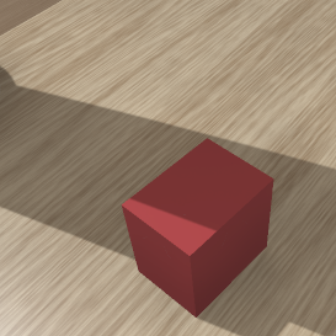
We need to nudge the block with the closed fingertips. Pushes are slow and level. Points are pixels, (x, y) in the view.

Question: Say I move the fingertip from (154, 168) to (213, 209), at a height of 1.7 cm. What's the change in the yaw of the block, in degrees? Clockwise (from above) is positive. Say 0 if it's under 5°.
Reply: 39
